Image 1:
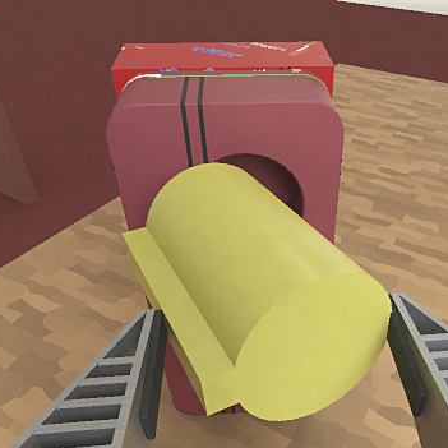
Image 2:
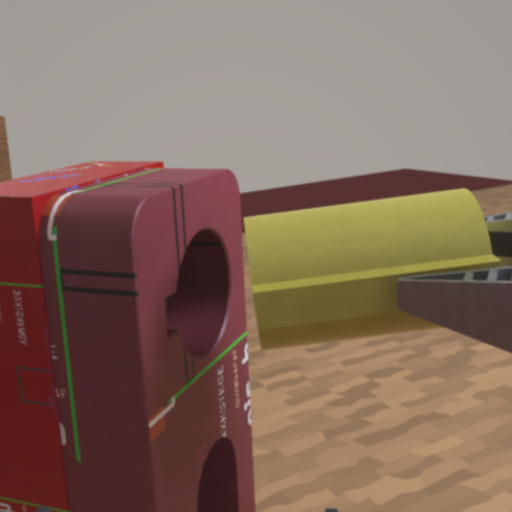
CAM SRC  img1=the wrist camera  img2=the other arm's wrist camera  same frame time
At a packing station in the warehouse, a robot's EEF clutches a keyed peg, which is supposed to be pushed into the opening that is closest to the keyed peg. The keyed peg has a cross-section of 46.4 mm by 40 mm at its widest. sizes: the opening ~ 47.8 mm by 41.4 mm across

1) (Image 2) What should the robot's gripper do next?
Tilt the keyed peg's back end 11 degrees down in the image and 20 degrees towards the camera, pivoting on its leading end. Shift the keyed peg 4 mm down in the image and 13 mm away from the camera. Then slide it straight in.
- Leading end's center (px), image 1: [210, 225]
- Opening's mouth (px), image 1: [246, 209]
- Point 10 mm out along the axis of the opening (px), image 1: [247, 225]
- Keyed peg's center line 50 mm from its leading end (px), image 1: [285, 314]
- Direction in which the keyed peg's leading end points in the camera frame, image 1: [-0.48, -0.54, 0.69]
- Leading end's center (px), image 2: [252, 284]
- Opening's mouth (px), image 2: [206, 293]
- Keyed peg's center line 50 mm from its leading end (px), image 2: [420, 262]
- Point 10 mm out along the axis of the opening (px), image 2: [234, 295]
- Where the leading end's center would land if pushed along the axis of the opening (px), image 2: [188, 279]
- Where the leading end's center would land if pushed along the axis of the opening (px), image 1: [211, 191]
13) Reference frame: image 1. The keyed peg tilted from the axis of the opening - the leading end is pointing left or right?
Left
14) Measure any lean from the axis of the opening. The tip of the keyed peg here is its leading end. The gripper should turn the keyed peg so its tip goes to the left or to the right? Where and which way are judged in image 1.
So the tip goes to the right.
